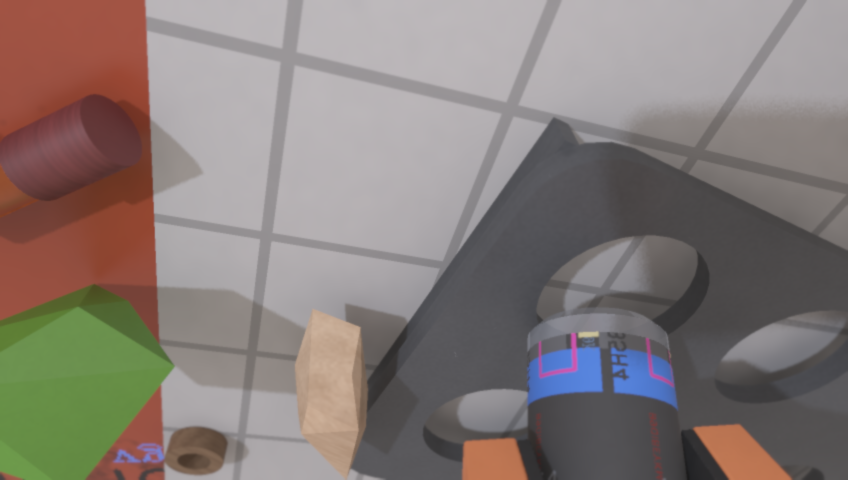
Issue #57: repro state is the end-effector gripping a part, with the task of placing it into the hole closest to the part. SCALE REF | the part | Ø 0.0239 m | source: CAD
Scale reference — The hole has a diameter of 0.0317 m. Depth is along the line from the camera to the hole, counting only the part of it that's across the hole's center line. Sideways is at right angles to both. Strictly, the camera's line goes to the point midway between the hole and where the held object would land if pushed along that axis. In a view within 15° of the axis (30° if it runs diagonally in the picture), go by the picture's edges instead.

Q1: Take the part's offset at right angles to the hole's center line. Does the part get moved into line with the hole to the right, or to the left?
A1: right

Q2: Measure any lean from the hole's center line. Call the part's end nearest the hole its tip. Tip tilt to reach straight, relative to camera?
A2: 14° away from the camera.

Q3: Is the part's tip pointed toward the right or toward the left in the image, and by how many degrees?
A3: Toward the right, 16°

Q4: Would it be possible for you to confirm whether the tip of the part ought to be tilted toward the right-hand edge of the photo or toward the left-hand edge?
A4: It ought to be tilted toward the left-hand edge.

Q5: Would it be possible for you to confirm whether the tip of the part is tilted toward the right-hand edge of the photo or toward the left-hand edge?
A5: It is tilted toward the right-hand edge.
